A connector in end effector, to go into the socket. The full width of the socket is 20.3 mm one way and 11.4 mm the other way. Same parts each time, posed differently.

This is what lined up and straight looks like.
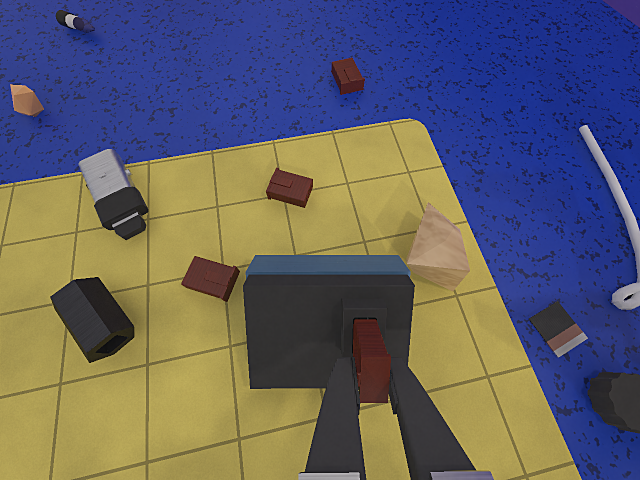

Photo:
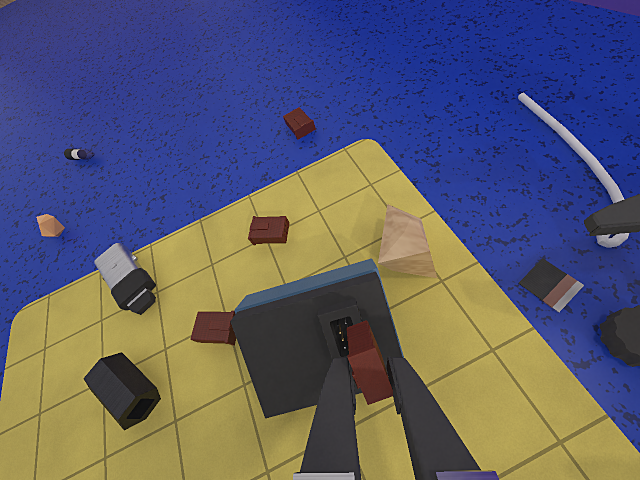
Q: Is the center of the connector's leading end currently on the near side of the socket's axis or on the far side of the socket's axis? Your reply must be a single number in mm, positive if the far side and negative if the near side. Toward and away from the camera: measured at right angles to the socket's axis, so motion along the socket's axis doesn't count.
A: -1.3
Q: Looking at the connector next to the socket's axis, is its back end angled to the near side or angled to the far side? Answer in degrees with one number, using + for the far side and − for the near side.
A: 0
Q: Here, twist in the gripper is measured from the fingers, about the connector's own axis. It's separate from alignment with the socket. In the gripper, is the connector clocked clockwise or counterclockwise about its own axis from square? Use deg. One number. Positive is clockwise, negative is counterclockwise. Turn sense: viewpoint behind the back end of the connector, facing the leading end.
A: -23
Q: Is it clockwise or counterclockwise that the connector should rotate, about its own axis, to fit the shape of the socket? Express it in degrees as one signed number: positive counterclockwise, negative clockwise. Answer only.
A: -5
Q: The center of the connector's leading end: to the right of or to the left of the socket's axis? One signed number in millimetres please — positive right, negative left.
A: 8.8

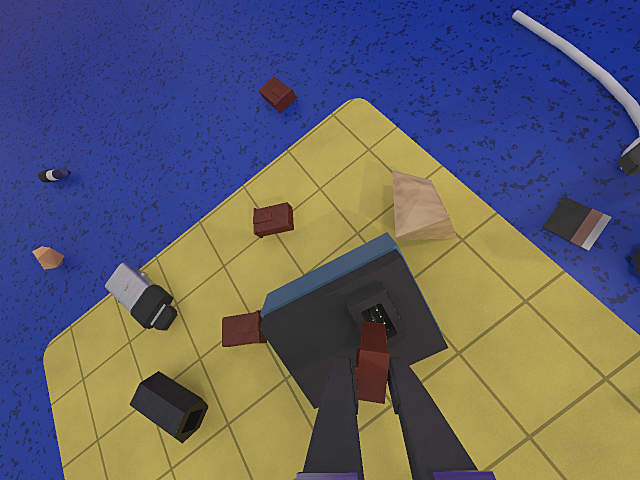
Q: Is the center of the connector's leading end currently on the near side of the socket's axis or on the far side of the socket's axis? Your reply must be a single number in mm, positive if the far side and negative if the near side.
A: 2.5
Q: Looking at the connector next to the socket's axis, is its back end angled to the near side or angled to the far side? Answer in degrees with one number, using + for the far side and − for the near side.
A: -9
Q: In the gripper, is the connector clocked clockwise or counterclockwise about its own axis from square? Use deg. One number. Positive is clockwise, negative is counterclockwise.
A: 4
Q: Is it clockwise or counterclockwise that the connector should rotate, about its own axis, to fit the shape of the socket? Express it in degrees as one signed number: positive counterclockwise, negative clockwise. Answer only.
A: 32
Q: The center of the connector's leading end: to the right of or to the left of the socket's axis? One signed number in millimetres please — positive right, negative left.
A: -6.2

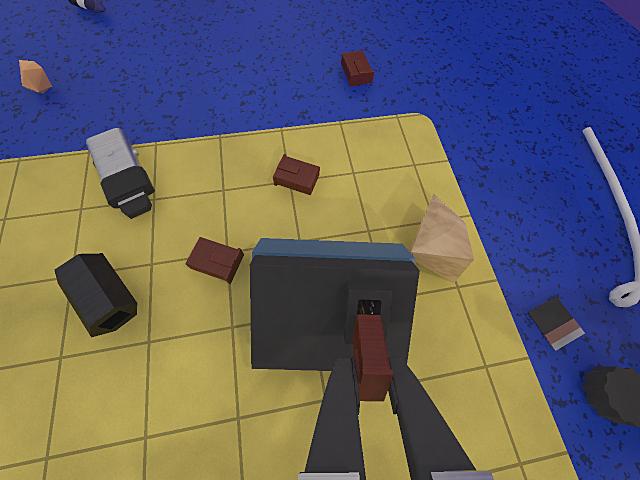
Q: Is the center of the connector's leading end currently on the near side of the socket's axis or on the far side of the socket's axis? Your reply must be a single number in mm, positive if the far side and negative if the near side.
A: 0.6
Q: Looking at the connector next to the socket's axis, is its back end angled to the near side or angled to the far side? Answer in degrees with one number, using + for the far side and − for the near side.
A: 21
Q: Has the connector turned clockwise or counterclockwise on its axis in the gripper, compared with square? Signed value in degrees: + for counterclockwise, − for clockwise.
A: -2
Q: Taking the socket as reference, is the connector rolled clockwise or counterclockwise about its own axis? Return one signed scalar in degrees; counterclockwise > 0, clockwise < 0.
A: 0
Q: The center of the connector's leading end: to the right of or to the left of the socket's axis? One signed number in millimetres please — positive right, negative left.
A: -2.1
